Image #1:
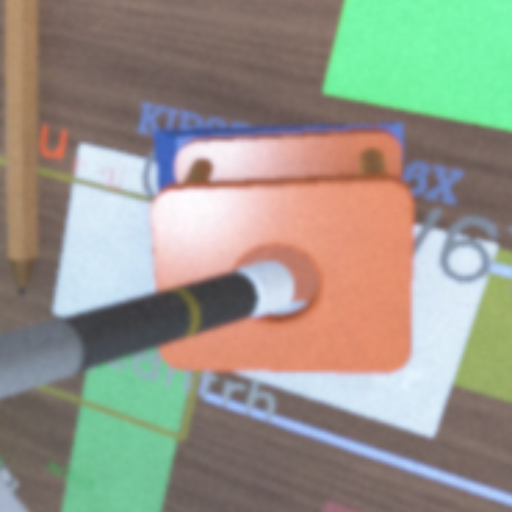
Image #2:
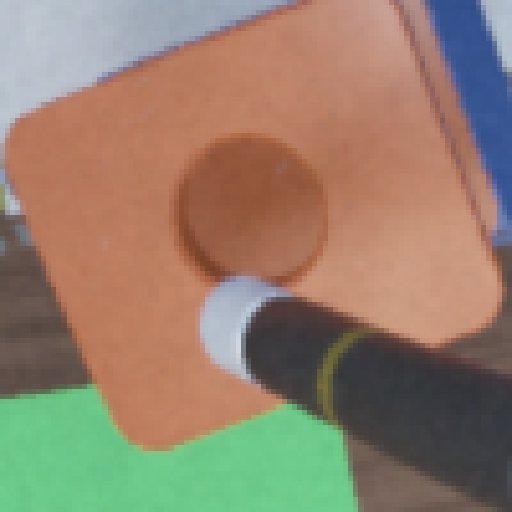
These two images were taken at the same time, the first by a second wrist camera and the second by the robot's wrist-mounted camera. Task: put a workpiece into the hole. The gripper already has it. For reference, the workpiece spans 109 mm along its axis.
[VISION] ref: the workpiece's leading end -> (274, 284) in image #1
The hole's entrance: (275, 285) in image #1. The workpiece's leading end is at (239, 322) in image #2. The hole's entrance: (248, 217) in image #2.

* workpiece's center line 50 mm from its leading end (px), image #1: (77, 342)
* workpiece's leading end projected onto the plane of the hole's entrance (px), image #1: (278, 253)
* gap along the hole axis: 17.4 mm
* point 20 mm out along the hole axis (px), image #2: (214, 262)
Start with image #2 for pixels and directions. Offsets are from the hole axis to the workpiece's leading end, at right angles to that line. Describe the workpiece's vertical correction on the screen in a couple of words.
Move it up
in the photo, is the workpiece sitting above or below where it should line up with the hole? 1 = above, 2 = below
2
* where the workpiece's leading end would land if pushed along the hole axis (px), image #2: (265, 276)
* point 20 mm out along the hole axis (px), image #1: (270, 323)
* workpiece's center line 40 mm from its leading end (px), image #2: (457, 422)
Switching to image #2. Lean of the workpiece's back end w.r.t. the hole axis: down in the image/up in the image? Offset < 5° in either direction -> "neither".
neither
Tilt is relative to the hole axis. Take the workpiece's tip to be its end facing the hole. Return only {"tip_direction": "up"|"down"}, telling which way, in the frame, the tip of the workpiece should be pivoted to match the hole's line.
{"tip_direction": "up"}
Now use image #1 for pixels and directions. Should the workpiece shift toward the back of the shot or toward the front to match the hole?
Toward the back
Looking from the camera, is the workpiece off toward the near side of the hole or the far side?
Near side
